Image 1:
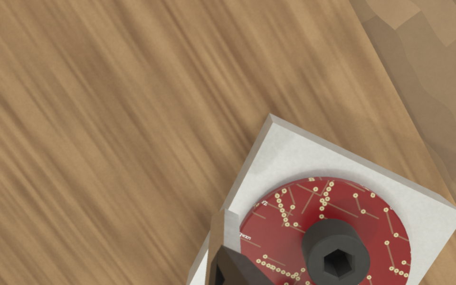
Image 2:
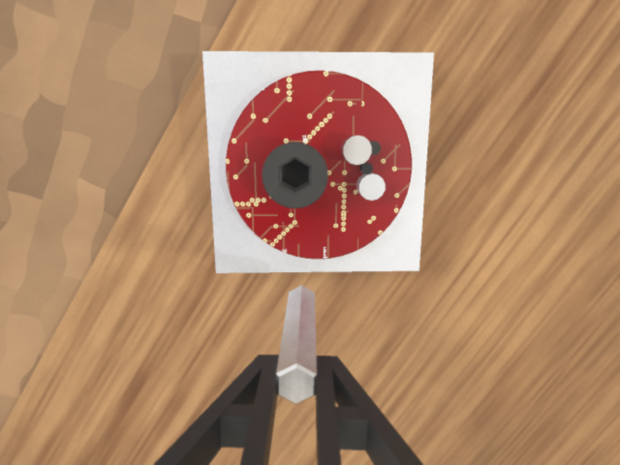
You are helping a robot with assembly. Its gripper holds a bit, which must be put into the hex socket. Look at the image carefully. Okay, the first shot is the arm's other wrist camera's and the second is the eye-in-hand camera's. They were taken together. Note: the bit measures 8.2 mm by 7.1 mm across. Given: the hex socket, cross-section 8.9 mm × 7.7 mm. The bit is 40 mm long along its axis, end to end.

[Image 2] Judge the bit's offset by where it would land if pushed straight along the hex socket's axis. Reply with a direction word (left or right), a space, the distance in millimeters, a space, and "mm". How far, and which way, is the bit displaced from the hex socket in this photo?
right 1.5 mm

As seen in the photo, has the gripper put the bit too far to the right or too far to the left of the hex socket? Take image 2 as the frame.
It has put it too far to the right.

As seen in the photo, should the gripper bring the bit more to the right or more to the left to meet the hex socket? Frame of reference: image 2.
It should bring it more to the left.

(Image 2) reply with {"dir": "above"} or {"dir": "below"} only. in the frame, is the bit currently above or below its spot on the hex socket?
{"dir": "below"}

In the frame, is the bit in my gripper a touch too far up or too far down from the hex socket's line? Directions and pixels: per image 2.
down

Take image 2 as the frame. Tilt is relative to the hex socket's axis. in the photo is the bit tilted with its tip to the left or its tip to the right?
right

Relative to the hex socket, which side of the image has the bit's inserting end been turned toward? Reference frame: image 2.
Right

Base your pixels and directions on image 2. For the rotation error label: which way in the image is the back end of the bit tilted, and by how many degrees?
Left, 2.1°
